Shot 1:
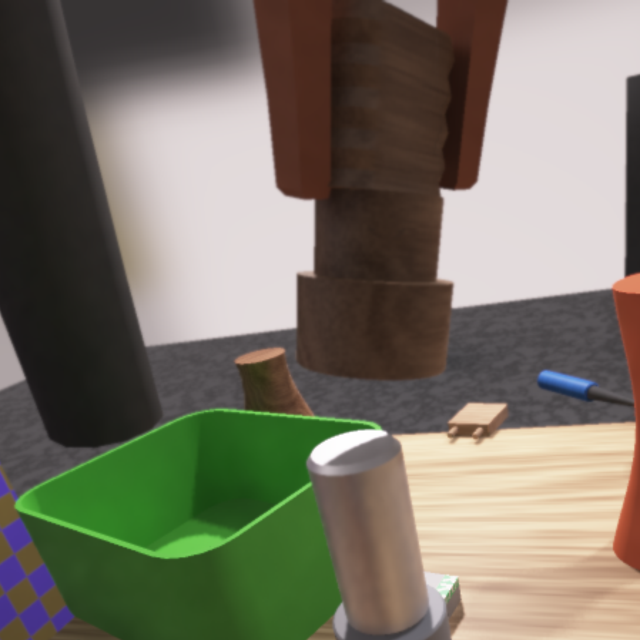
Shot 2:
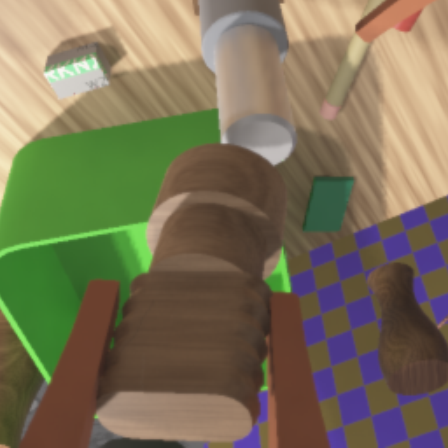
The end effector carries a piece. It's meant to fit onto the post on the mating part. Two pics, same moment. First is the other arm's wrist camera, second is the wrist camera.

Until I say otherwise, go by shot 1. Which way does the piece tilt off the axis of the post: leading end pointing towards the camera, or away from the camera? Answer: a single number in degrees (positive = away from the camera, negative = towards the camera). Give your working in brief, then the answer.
If it were straight, the piece would be seen about 75° from end-on
It's seen about 79° from end-on
Its back end leans 79 - 75 = 4° away from the camera, so its leading end points towards the camera
So: -4
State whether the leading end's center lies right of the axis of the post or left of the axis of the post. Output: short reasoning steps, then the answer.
Leading end at (370, 364), post at (352, 447)
Gap along the axis ≈ 14.9 mm
Pushed straight on, it lands at (383, 428)
Its miss has a component of 33.7 px right
Scale that way ≈ 4.54 px/mm
Offset = 33.7 / 4.54 = 7.4 mm
So: right
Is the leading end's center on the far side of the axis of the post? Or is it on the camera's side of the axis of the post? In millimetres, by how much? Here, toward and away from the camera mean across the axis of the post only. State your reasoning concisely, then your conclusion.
Shot 1: leading end at (370, 364), post at (352, 447)
Shot 2: leading end at (225, 192), post at (259, 145)
Let g be the gap along the axis, d the offset away from shot 1's camera, and s the offset to the right in shot 1
s ≈ 7.4 mm
In shot 1 it looks 16.4 mm out along the axis: 0.93 g + 0.37 d - 0.01 s = 16.4
In shot 2 it looks -10.4 mm across the axis (right is positive): -0.73 d - 0.68 s = -10.4
Solving: g = 14.8 mm, d = 7.4 mm
So: 7.4 mm to the far side
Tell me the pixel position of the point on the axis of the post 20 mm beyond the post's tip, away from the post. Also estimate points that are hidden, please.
(332, 355)
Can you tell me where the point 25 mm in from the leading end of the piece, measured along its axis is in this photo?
(377, 236)
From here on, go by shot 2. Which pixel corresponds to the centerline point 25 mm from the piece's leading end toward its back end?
(207, 269)
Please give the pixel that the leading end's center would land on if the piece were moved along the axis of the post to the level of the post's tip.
(222, 150)
